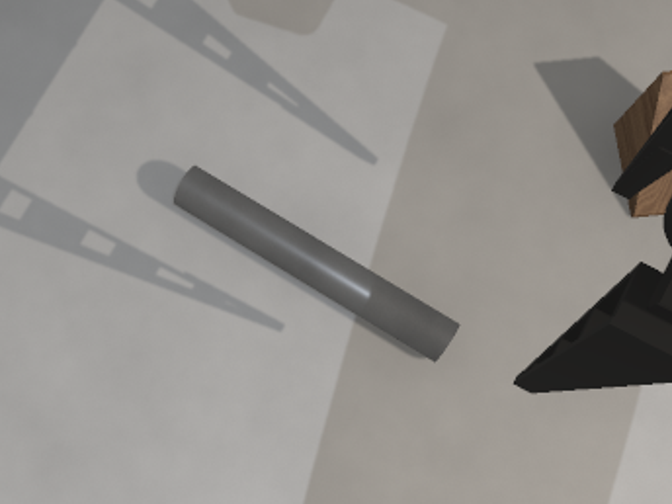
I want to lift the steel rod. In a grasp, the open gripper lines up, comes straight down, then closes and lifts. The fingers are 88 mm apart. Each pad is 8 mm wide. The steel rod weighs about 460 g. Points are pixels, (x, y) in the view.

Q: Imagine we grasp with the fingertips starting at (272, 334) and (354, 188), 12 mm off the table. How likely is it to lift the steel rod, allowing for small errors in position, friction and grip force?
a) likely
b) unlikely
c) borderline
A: c
